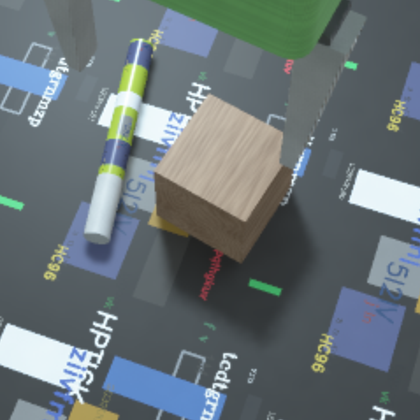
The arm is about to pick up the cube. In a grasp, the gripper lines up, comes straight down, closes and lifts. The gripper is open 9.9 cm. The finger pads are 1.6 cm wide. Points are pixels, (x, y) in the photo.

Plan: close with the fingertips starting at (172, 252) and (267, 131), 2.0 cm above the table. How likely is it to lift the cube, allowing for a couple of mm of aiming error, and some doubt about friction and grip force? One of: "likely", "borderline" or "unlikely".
likely
